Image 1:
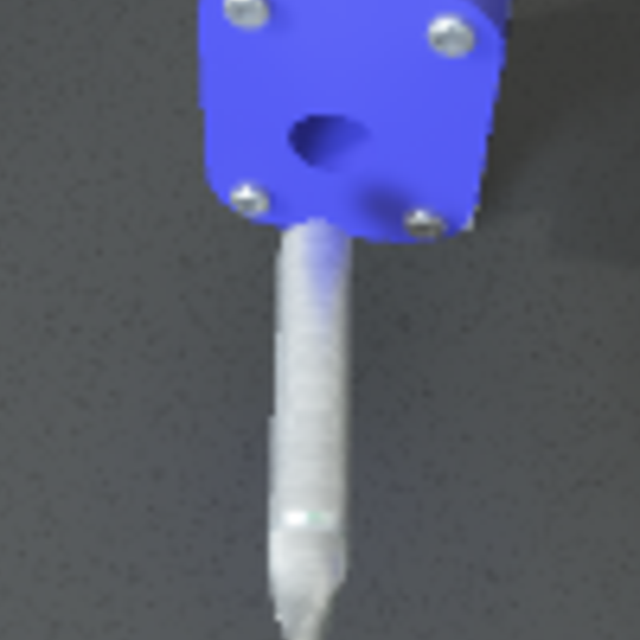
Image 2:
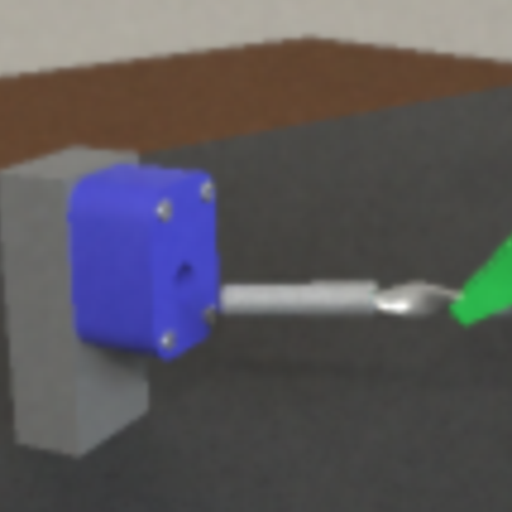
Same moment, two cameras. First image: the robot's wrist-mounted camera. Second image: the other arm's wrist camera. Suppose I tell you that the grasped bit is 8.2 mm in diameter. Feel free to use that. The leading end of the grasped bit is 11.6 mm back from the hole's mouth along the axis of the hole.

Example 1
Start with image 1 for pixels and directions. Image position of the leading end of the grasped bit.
[316, 240]

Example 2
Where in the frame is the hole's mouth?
[333, 144]

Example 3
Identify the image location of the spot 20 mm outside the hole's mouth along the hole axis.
[306, 287]

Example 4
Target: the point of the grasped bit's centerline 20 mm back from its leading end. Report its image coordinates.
[313, 383]

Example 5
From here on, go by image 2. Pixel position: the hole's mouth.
[184, 284]

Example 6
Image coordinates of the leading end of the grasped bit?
[224, 301]

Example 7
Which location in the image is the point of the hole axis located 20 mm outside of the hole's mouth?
[254, 294]

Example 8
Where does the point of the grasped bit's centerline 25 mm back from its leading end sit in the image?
[320, 300]

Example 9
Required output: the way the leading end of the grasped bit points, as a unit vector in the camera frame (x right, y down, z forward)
[-0.94, -0.01, 0.34]

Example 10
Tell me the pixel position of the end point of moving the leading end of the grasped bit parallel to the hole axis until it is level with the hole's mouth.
[184, 295]

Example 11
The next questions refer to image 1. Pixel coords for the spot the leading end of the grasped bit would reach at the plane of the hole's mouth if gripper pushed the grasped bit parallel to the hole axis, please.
[331, 159]

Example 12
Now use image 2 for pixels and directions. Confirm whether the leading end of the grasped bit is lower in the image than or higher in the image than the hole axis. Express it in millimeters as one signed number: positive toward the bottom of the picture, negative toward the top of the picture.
2.8

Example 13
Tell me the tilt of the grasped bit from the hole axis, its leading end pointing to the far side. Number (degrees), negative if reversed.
-5

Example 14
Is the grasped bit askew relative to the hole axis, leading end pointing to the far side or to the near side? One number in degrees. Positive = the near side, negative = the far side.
5

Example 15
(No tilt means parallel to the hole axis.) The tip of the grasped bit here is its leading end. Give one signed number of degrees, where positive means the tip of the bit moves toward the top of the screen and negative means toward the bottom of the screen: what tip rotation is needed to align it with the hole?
8

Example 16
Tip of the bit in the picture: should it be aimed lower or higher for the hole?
higher
